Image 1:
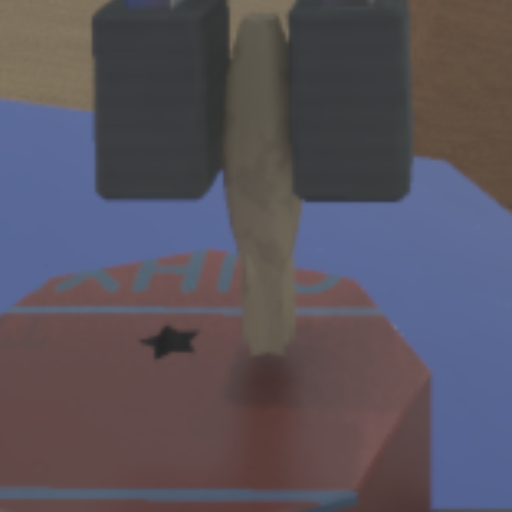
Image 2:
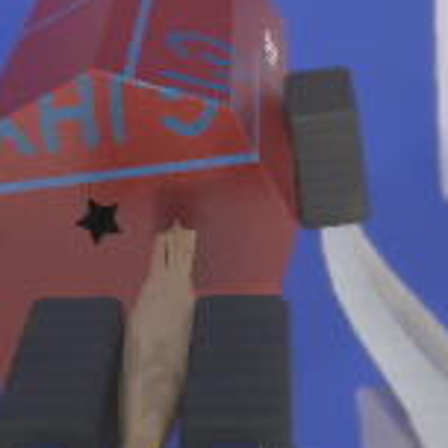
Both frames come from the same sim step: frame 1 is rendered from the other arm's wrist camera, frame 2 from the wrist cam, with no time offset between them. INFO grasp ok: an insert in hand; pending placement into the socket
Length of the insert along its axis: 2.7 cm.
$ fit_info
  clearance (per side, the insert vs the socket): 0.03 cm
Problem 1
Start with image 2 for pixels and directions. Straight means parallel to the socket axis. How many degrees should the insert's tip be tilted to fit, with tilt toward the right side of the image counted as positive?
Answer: -2°

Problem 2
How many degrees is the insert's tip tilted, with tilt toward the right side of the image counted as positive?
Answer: 2°

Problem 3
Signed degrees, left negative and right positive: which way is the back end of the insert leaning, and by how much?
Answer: -2°

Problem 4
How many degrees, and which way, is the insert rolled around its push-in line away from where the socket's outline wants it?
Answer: 17° clockwise.

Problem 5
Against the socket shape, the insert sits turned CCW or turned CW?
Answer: CW

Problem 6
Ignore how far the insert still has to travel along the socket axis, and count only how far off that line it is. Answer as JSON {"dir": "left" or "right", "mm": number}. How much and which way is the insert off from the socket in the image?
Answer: {"dir": "right", "mm": 8.8}
